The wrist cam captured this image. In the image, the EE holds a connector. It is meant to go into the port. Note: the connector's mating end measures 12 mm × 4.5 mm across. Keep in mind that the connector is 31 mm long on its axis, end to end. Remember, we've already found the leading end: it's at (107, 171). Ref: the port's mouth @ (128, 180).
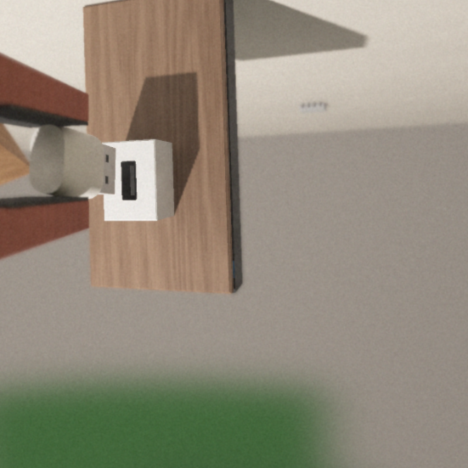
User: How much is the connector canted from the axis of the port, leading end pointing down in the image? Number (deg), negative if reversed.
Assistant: 4
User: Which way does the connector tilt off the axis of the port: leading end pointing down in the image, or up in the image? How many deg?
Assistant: down, 4°
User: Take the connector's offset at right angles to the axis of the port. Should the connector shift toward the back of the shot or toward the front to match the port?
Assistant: Toward the back
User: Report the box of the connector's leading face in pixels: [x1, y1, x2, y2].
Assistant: [99, 147, 116, 194]
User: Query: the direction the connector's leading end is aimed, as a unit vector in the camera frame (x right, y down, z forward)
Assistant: [0.39, 0.08, 0.92]
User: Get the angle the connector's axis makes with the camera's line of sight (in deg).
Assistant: 24°
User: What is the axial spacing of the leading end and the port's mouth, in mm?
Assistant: 33.0 mm
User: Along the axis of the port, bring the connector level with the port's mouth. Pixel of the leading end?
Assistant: (147, 171)
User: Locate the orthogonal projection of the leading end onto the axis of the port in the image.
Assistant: (85, 181)
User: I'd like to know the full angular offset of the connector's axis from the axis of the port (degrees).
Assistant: 4°
